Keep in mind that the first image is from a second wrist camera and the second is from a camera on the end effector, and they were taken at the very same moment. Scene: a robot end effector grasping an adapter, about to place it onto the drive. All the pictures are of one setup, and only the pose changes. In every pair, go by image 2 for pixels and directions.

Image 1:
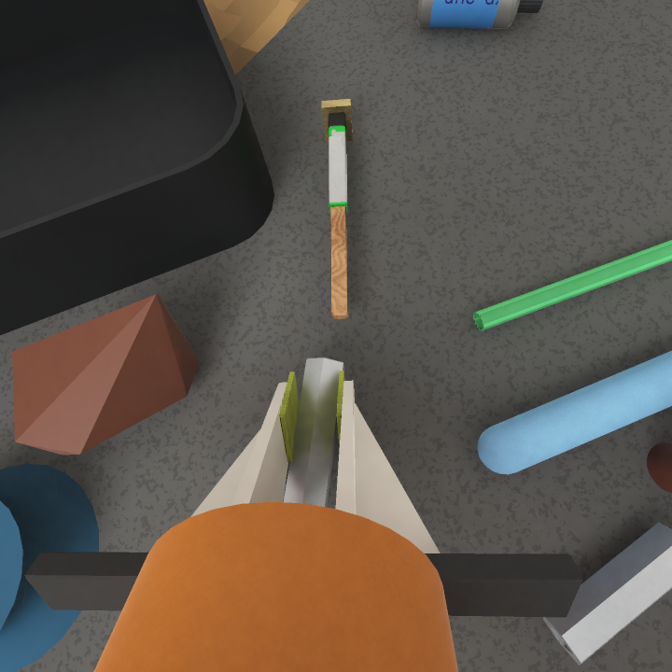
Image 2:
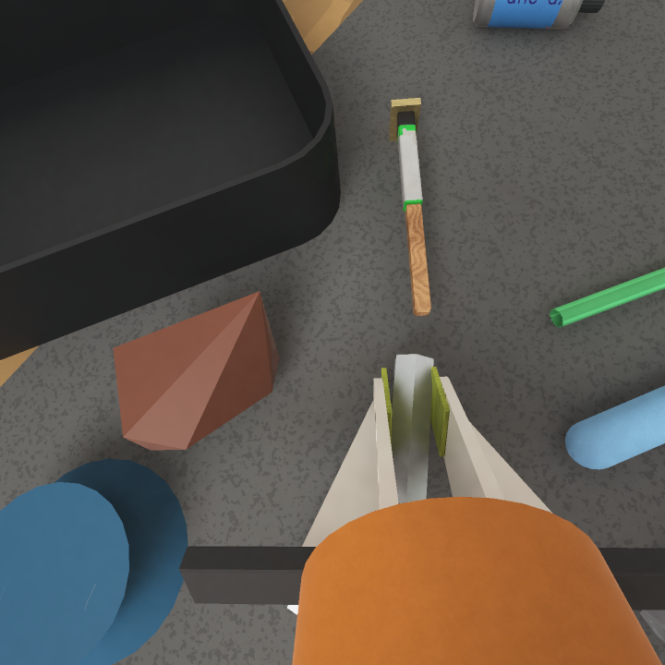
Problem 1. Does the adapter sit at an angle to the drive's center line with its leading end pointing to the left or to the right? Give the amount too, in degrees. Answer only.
right, 8°
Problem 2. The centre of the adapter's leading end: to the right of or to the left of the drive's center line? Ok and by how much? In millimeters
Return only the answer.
left, 5 mm
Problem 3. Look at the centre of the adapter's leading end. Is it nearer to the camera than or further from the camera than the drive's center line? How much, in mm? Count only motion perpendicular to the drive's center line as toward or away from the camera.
nearer, 4 mm
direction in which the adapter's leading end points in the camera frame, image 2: [0.13, -0.94, 0.31]

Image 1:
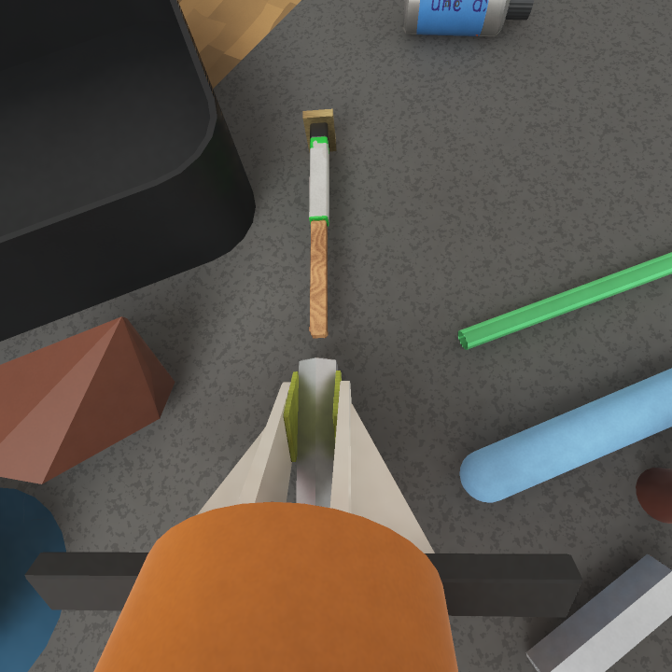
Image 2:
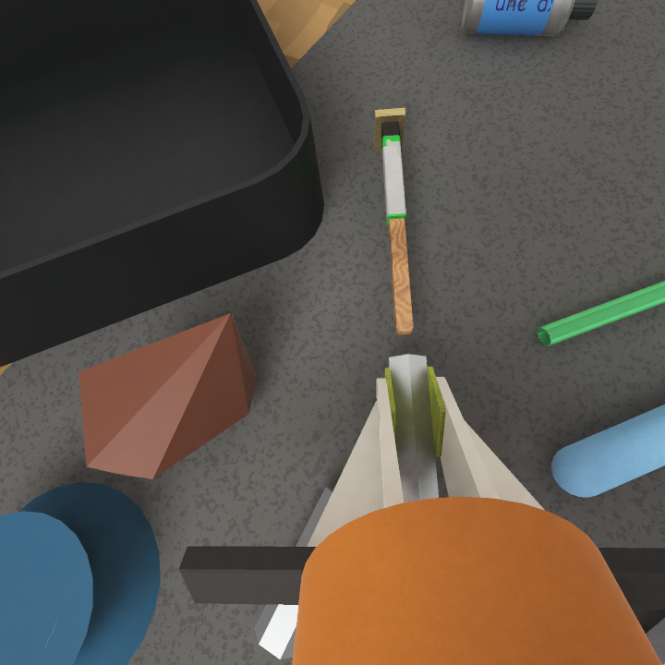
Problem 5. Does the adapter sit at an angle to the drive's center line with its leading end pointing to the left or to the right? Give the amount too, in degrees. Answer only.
0°
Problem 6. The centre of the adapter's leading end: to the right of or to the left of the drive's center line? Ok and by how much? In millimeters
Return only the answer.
0 mm
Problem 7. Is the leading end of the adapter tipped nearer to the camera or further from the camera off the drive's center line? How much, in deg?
0°
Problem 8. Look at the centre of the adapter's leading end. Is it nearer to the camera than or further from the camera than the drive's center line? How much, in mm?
0 mm
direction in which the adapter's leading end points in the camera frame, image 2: [-0.01, -0.95, 0.32]

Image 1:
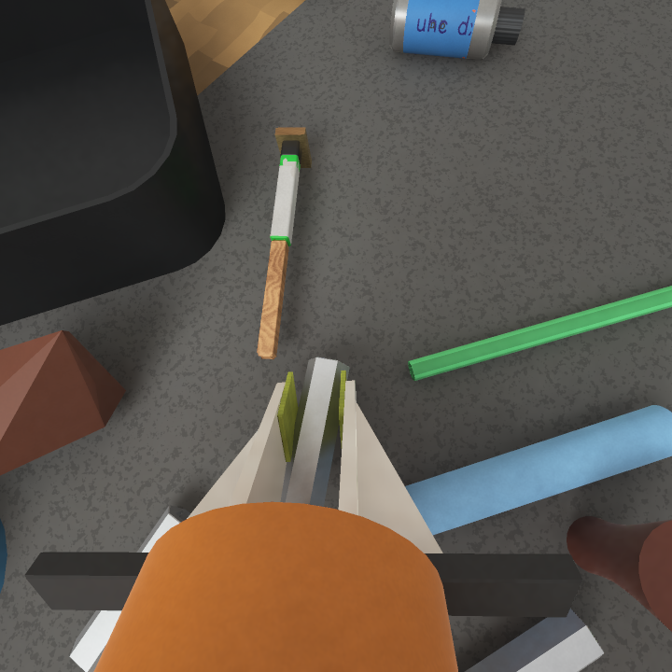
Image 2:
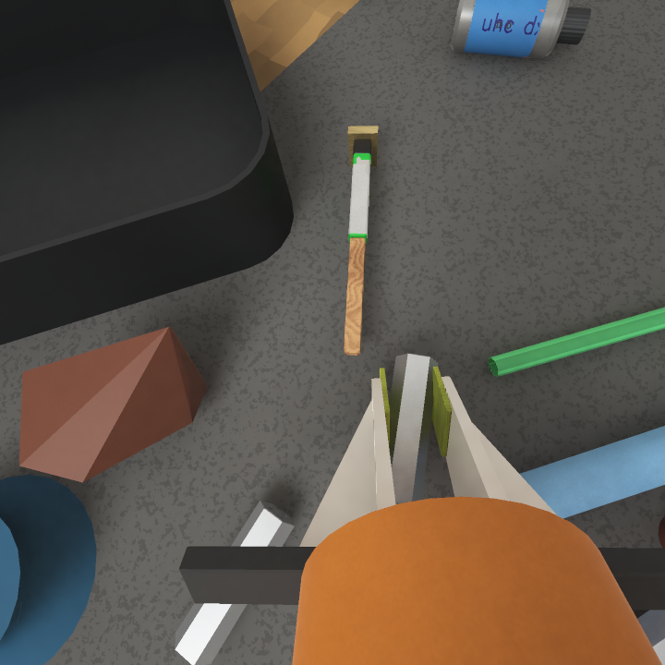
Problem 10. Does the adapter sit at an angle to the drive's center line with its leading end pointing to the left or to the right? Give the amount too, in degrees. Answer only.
right, 7°
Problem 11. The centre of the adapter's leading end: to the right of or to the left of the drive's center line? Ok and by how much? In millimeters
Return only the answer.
right, 25 mm
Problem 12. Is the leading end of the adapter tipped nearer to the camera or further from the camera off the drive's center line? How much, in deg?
0°
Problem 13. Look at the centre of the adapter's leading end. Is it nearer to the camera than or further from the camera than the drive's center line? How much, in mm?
nearer, 1 mm
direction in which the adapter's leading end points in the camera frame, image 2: [0.19, -0.94, 0.28]

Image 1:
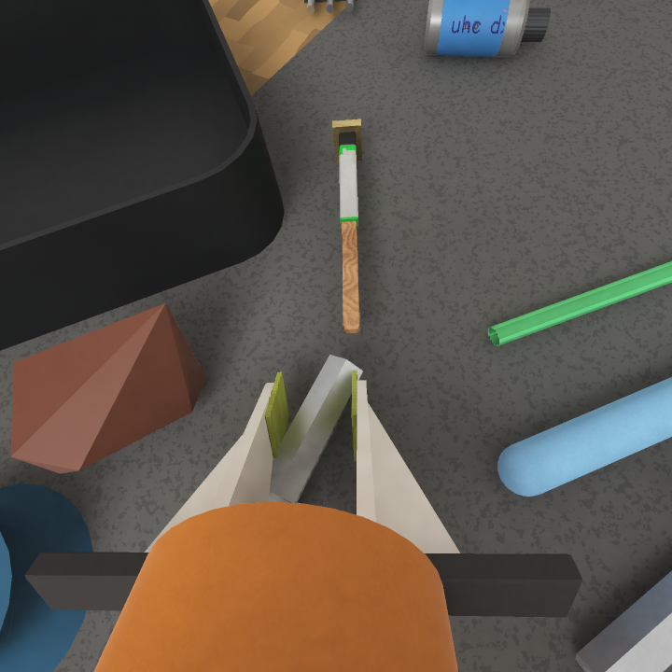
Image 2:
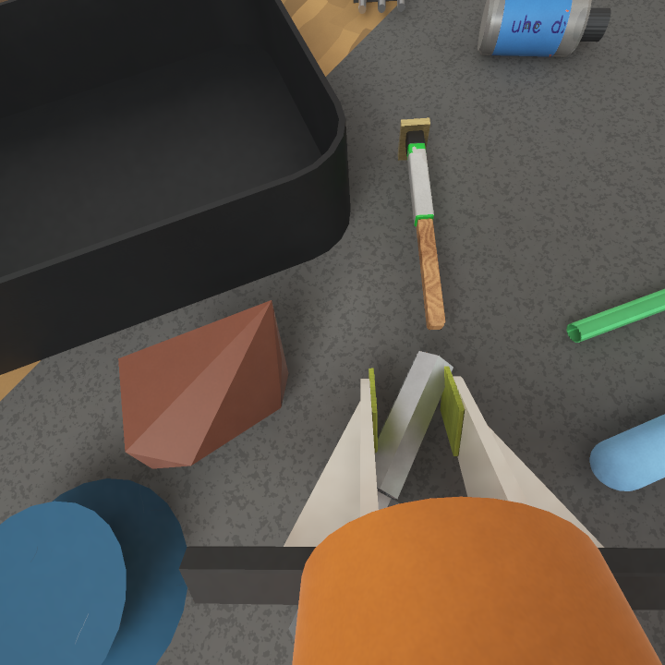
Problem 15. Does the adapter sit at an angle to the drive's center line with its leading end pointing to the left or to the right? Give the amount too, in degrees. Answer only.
right, 27°
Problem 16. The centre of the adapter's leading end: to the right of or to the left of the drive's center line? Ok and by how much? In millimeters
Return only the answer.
left, 2 mm
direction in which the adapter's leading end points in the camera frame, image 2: [0.46, -0.82, 0.33]
